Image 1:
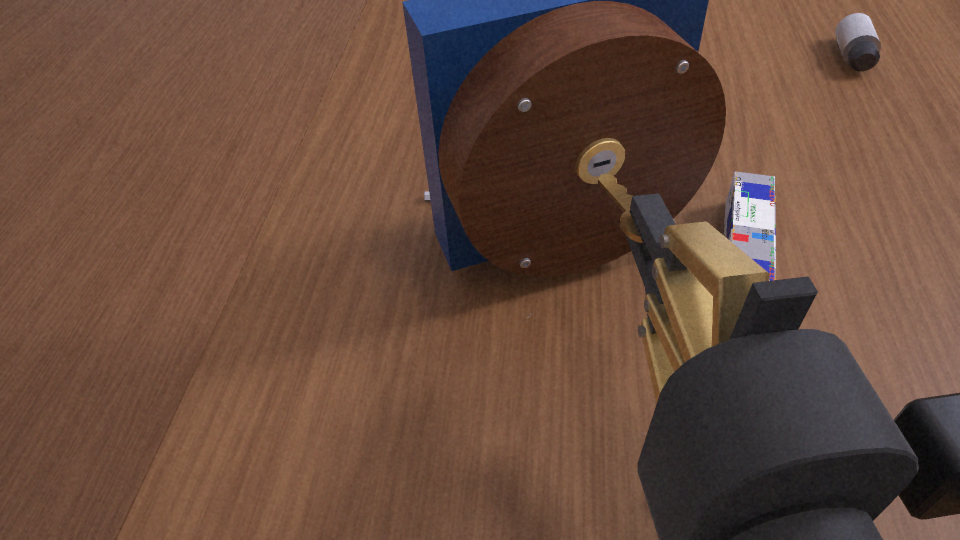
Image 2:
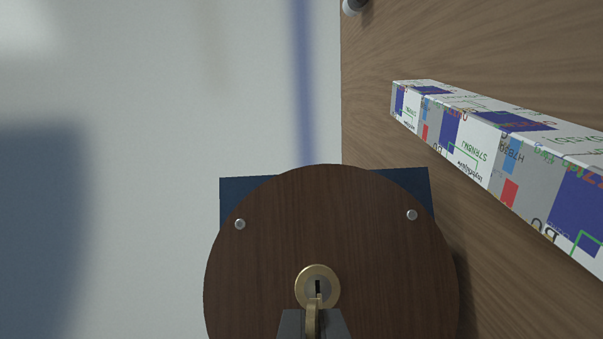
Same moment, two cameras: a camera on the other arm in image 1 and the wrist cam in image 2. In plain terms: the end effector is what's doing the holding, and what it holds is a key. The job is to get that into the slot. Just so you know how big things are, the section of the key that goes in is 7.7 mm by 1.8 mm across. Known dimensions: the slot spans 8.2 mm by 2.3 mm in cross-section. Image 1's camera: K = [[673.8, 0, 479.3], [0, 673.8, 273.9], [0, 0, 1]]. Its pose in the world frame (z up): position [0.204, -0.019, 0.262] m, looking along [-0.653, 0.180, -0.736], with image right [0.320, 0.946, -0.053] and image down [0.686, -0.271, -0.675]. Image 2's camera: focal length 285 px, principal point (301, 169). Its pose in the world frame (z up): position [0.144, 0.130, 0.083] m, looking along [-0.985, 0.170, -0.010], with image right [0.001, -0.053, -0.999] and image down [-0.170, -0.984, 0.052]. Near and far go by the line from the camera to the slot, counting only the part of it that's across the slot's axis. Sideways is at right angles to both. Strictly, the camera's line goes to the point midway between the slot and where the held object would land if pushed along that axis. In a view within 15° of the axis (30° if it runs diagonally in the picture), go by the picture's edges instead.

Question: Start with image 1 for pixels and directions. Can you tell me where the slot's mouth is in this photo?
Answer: (601, 163)

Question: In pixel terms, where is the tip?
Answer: (603, 175)

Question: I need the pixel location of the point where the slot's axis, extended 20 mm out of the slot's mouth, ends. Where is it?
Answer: (623, 191)

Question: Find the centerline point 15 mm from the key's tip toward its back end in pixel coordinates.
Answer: (619, 193)

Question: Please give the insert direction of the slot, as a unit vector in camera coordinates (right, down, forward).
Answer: [-0.32, -0.69, 0.65]

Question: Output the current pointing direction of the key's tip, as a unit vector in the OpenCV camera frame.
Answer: [-0.31, -0.60, 0.74]

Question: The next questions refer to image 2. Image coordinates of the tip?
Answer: (320, 299)

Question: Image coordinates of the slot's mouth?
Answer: (317, 288)

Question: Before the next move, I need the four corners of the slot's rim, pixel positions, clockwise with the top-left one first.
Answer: (314, 280), (319, 279), (320, 297), (315, 297)

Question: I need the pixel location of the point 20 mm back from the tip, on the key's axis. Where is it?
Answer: (316, 313)

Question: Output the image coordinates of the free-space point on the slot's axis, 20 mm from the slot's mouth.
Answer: (320, 300)

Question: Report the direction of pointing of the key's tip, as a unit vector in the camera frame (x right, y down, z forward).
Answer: [0.12, 0.16, 0.98]

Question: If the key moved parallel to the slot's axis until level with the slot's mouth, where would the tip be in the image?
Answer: (319, 294)

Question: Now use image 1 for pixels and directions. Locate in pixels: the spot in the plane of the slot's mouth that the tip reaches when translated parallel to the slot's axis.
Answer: (595, 166)

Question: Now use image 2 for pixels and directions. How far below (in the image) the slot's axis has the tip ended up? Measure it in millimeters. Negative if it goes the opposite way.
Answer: 2.8

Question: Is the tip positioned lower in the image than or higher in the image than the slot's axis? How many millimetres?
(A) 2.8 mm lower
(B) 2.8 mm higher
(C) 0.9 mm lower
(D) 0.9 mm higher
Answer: A

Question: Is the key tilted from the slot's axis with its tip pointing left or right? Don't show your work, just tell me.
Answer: right

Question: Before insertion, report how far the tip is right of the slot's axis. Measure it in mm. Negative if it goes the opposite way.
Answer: 0.7

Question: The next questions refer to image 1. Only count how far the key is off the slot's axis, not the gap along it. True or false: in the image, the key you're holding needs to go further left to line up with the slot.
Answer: False

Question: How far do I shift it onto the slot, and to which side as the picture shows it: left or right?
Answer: 2.7 mm to the right

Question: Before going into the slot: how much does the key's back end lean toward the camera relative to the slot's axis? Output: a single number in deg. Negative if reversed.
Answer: 6.2

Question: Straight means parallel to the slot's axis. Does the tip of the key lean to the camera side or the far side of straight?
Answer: It leans to the far side, by 6.2°.
